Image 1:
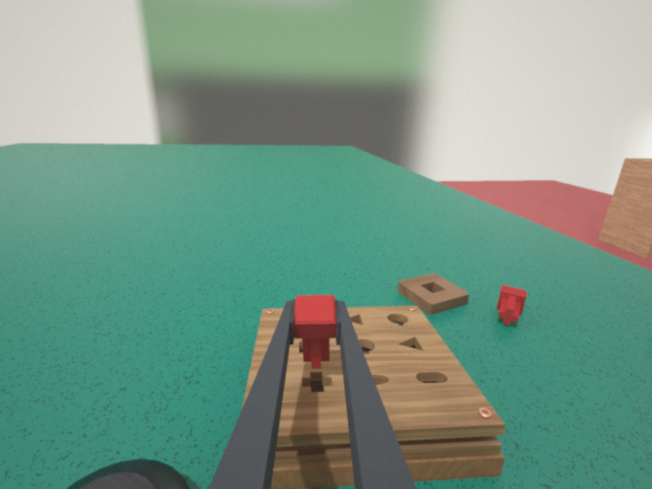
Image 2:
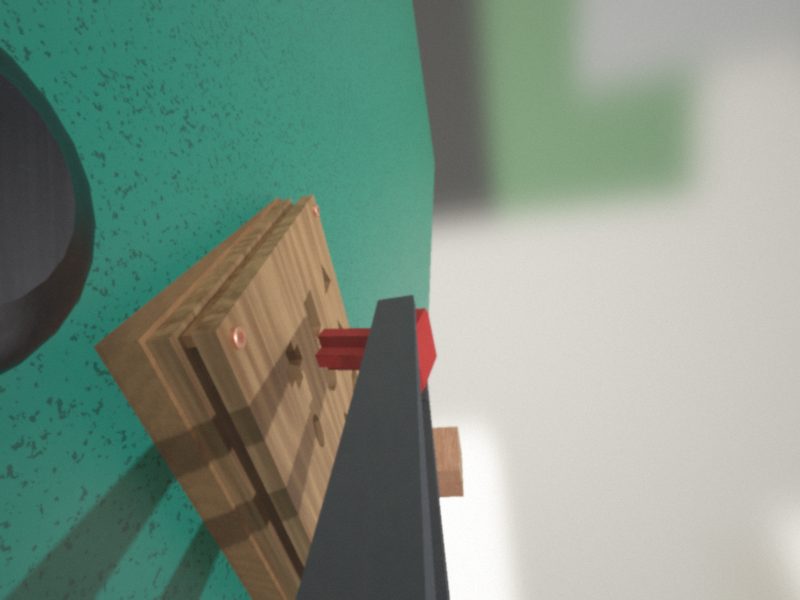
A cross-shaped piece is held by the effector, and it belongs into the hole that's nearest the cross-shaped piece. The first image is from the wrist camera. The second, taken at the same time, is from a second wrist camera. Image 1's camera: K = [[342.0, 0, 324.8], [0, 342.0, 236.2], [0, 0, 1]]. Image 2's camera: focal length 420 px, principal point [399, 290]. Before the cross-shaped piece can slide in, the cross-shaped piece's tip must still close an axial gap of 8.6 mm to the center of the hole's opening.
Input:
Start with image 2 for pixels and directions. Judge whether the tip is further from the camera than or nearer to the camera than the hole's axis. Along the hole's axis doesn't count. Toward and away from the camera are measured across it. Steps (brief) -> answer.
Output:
Image 2: tip at [326, 349], hole at [294, 365]
Image 1: tip at [316, 357], hole at [316, 381]
Let g be the gap along the axis, d the offset away from image 2's camera, and s the offset downward in image 2
s ≈ -3.3 mm
In image 2 it looks 9.7 mm out along the axis: 0.94 g + 0.34 d = 9.7
In image 1 it looks -0.4 mm across the axis (right is positive): 0.51 d + 0.86 s = -0.4
Solving: g = 8.6 mm, d = 4.8 mm
Final answer: Further
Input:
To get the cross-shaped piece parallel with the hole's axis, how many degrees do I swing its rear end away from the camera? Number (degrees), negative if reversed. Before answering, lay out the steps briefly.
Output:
If it were straight, the cross-shaped piece would be seen about 74° from end-on
It's seen about 59° from end-on
Its rear end leans 74 - 59 = 15° nearer to the camera, so its tip points further from the camera
Final answer: 15
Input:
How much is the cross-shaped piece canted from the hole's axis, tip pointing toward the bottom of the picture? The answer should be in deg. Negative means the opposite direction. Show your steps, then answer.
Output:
Tip at [326, 349]
30 mm back along its center line: [419, 349]
If it were straight, that would be at [423, 335]
The difference has a component of 13.0 px toward the bottom of the picture
At about 3.49 px/mm, that's 13.0 / 3.49 = 3.7 mm
Its rear end leans asin(3.7 / 30) = 7° that way, so its tip points toward the top of the picture
Final answer: -7
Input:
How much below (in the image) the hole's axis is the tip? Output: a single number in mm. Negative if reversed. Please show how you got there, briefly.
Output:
Tip at [326, 349], hole at [294, 365]
Gap along the axis ≈ 8.6 mm
Pushed straight in, it lands at [299, 353]
Its miss has a component of 11.1 px toward the top of the picture
Scale that way ≈ 3.35 px/mm
Offset = 11.1 / 3.35 = 3.3 mm
Final answer: -3.3
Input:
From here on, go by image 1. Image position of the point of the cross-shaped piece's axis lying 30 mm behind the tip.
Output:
[315, 310]
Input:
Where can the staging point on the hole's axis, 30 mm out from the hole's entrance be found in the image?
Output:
[317, 322]
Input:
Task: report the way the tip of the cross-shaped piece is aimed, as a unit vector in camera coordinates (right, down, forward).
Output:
[0.00, 0.85, 0.53]
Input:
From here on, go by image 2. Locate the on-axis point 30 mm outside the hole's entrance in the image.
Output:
[395, 351]
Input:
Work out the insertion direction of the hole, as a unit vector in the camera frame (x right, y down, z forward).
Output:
[-0.98, 0.15, 0.09]
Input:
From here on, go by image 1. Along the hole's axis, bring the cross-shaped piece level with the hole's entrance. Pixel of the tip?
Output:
[316, 373]
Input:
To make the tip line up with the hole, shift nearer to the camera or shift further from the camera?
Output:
Nearer
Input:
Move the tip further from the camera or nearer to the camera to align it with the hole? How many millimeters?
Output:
Nearer, 5.7 mm
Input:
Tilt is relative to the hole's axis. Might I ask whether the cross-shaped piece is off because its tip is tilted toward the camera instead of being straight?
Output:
No
